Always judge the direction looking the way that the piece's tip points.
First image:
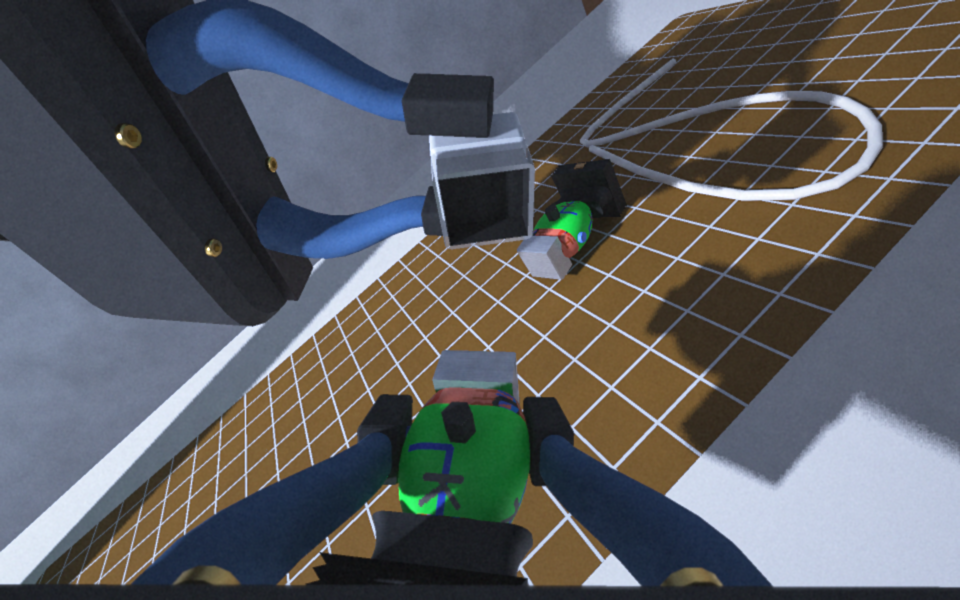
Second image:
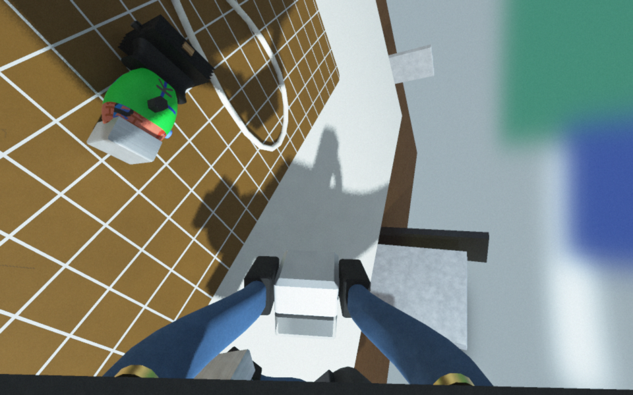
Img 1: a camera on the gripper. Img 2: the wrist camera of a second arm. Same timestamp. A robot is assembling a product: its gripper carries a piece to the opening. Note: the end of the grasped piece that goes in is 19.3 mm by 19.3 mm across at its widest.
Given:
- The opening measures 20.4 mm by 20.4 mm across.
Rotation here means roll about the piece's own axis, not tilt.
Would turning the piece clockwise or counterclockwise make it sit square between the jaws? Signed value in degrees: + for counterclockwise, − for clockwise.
-8
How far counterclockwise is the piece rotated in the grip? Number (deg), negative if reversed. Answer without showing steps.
8
